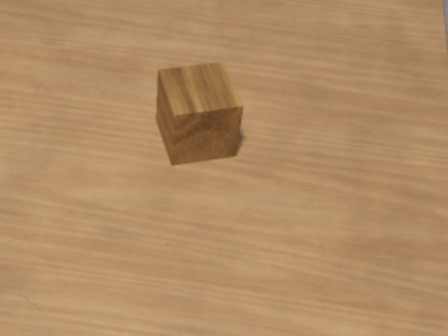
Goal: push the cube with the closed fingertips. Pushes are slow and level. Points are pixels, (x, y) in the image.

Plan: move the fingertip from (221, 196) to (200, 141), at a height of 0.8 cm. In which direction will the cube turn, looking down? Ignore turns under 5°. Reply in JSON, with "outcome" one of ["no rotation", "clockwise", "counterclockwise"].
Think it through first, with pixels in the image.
In the image, it goes mostly up.
The center of mass is at (197, 113). Projected to the push's height, it's at (196, 129).
The push's line passes through the center of mass.
Pushing up, through the center of mass, slides it with almost no turn.
Answer: {"outcome": "no rotation"}
